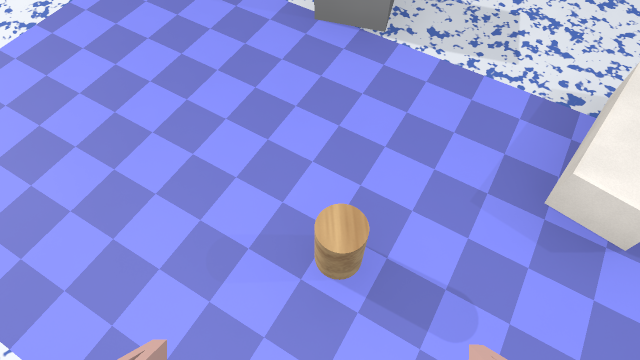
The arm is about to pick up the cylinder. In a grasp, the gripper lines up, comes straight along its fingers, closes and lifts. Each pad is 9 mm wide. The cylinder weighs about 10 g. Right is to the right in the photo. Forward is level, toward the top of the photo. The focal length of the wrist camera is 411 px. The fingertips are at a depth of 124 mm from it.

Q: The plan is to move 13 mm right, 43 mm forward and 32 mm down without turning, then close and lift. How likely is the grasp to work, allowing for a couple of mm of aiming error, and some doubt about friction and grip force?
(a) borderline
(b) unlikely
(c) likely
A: b

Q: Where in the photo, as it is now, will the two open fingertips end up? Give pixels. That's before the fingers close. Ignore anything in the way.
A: (241, 259) and (455, 263)

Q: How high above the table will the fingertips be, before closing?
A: 38 mm

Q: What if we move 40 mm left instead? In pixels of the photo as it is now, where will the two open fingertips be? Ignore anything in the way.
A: (35, 354) and (337, 359)

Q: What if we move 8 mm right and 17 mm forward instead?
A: (201, 300) and (483, 304)

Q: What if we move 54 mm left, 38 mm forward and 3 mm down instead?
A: (39, 241) and (294, 245)

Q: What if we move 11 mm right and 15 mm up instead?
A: (189, 345) and (525, 350)

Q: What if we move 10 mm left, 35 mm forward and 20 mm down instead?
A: (175, 268) and (409, 272)

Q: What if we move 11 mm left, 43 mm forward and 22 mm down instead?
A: (177, 249) and (403, 253)

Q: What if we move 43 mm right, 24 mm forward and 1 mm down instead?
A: (311, 279) and (582, 284)
